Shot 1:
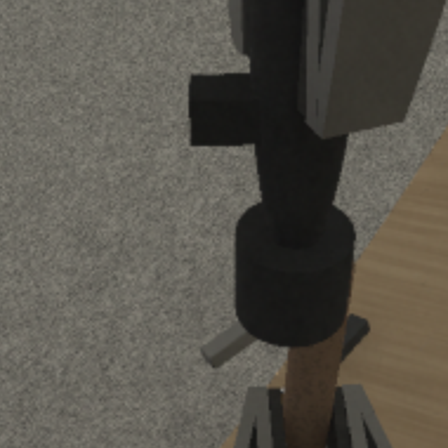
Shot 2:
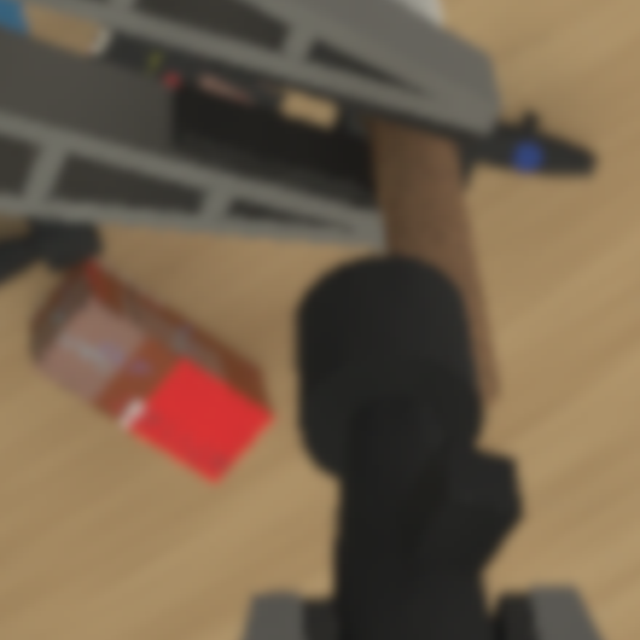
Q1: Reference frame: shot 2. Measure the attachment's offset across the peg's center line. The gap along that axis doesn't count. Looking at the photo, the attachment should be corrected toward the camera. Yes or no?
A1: No
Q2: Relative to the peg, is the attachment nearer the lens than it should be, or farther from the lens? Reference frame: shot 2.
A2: Nearer
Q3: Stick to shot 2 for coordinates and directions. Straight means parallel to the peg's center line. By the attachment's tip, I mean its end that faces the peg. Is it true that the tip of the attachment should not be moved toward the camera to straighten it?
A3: No
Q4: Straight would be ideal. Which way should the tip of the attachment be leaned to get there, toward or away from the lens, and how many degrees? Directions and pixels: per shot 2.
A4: Toward the lens, 2°
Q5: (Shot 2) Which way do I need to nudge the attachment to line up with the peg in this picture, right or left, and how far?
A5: Right, 5 mm
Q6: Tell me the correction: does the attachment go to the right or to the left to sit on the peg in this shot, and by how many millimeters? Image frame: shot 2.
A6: To the right, 5 millimeters
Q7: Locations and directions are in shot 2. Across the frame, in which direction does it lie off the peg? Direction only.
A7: left
